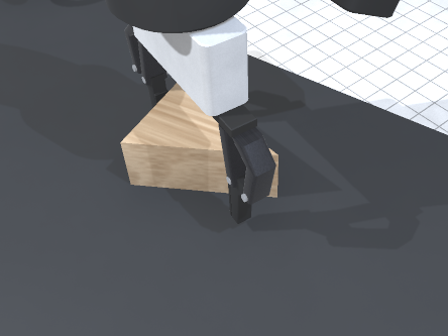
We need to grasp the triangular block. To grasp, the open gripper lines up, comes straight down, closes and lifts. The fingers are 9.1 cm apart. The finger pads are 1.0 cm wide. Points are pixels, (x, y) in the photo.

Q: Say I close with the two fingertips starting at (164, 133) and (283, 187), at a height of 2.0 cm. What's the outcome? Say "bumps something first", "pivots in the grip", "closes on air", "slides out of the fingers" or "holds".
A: bumps something first
